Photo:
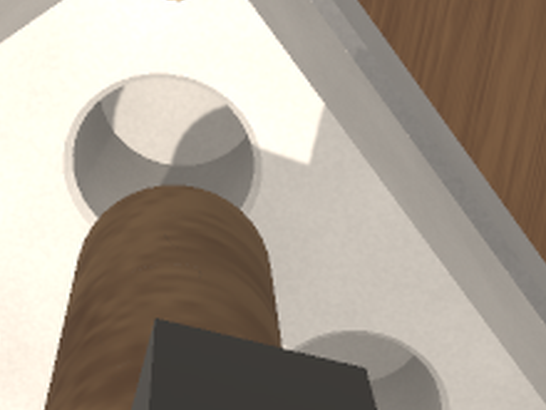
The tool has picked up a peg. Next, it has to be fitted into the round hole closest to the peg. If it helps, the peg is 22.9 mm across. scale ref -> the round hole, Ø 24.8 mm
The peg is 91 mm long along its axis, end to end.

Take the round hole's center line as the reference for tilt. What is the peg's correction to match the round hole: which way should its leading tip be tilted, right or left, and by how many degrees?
Right, 3 degrees
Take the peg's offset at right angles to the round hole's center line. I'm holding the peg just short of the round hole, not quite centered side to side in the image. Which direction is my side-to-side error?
Rightward.
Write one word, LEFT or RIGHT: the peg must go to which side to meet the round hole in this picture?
LEFT
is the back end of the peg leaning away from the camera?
no
